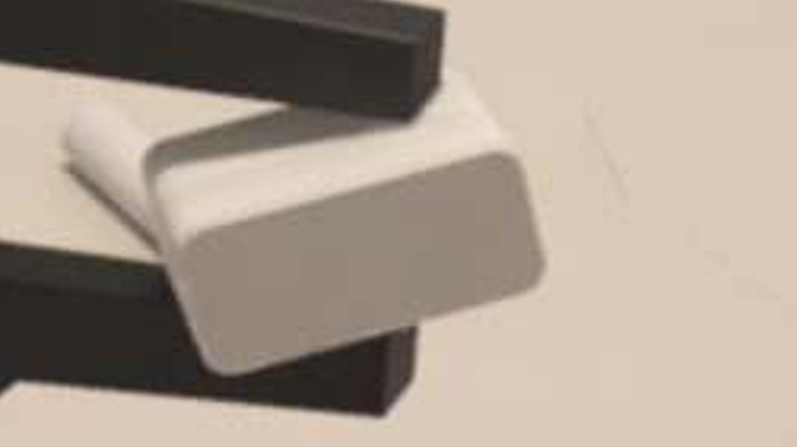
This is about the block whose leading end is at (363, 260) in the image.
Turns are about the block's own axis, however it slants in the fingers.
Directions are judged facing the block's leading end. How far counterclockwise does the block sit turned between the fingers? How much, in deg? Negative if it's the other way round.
18
